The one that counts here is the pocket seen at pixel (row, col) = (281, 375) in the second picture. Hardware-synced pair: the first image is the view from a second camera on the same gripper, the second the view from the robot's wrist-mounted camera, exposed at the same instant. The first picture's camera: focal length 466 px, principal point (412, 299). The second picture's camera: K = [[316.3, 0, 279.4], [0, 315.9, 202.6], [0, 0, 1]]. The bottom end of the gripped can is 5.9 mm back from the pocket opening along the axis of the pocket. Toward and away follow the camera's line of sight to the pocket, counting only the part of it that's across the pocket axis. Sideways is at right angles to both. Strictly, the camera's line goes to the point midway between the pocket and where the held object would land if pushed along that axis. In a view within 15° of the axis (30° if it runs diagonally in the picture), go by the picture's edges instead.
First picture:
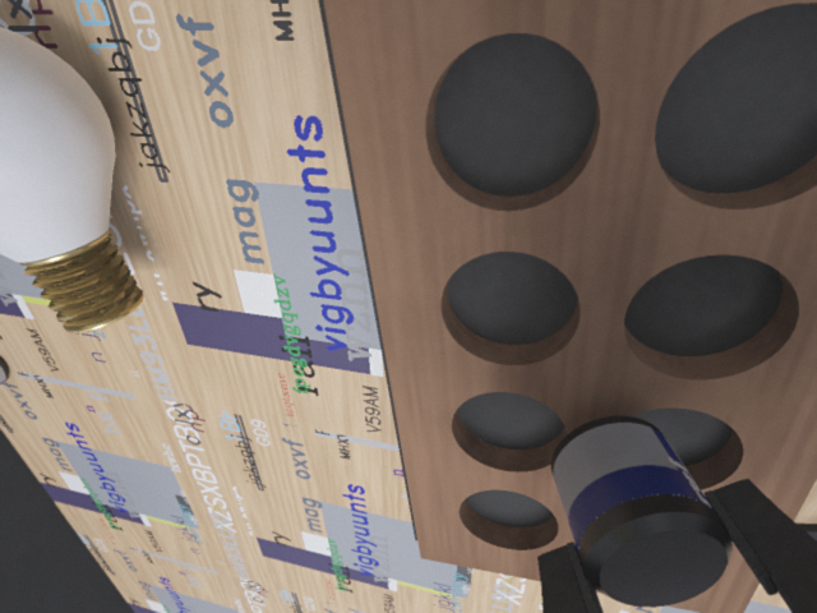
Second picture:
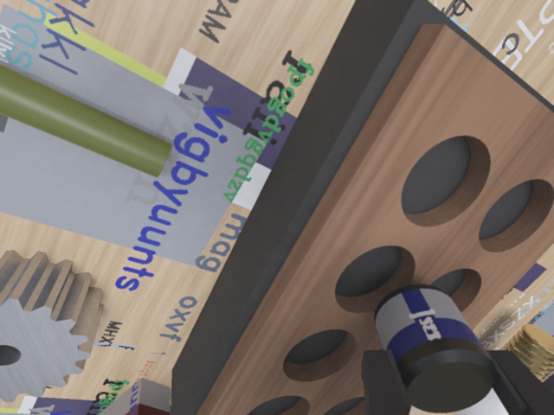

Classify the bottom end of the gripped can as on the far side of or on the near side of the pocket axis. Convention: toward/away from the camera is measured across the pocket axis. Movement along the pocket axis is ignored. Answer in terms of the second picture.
Far side
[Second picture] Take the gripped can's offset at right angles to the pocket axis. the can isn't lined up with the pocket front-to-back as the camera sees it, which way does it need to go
forward, toward the camera
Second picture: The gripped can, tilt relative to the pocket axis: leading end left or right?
Right
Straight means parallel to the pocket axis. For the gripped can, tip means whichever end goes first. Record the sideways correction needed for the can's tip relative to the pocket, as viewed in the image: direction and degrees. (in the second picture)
Left, 11°
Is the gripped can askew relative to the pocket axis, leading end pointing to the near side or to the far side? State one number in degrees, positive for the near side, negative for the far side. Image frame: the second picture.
-11
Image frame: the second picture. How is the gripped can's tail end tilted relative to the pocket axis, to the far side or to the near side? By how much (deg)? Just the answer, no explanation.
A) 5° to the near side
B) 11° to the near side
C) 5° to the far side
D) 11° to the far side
B
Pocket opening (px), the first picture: (670, 453)
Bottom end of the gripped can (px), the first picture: (605, 453)
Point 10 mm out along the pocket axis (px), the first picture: (679, 489)
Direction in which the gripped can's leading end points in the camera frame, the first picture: [0.00, -0.46, 0.89]
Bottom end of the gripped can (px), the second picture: (410, 309)
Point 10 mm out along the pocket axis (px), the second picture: (392, 303)
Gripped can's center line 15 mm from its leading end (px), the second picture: (428, 346)
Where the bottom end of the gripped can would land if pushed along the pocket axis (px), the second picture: (400, 296)
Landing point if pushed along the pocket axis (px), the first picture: (603, 434)
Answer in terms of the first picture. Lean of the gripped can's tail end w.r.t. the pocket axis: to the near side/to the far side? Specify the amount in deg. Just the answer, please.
1° to the near side
